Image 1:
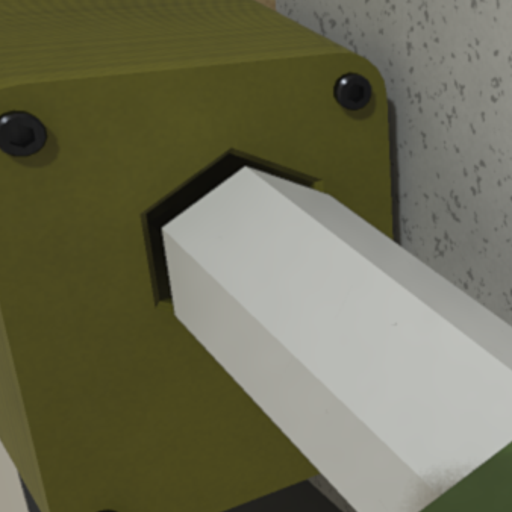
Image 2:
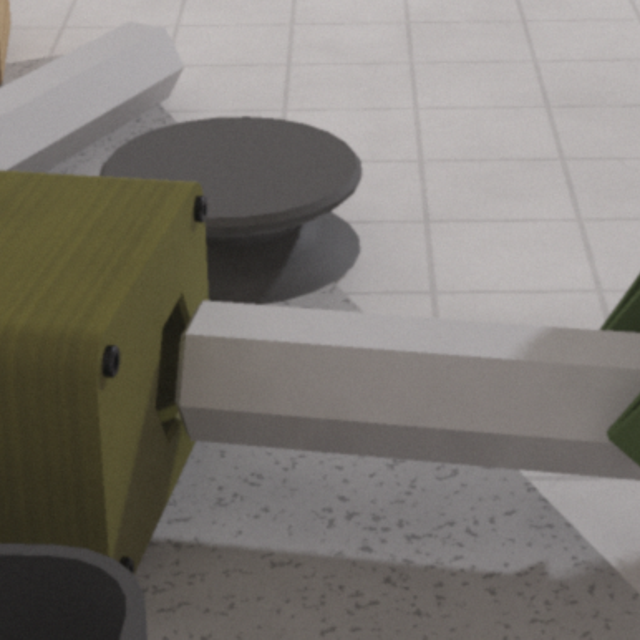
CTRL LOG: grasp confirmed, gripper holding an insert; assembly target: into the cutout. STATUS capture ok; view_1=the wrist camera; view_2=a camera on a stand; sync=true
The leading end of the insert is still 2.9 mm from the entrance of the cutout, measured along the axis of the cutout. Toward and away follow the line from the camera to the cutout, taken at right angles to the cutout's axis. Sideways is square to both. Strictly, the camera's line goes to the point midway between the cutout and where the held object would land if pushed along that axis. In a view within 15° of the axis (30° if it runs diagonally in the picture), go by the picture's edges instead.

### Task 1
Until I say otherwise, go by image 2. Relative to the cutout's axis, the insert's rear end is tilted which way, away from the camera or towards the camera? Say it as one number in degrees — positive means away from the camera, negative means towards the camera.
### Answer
0

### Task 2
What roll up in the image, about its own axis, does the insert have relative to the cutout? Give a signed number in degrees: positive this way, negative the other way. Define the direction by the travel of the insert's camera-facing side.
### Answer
0

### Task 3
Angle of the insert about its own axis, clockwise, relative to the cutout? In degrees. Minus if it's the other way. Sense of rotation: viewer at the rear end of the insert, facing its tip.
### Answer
0

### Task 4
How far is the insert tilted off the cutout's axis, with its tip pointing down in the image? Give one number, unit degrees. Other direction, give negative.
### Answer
0

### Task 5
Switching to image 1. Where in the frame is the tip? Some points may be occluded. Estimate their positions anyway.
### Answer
(251, 250)

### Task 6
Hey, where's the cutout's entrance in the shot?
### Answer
(242, 242)

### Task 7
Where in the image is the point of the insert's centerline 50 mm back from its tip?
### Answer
(446, 421)

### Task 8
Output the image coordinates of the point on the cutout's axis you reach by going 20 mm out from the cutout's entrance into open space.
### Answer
(307, 299)

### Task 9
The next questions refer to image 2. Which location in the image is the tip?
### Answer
(191, 369)

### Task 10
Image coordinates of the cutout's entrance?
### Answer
(175, 368)

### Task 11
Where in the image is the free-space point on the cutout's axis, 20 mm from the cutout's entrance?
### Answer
(282, 377)

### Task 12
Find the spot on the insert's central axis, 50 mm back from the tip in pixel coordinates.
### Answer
(462, 392)

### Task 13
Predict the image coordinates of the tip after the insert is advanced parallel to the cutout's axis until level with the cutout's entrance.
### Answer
(175, 368)

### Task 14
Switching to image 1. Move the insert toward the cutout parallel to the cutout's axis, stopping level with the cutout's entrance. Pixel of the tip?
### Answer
(242, 242)
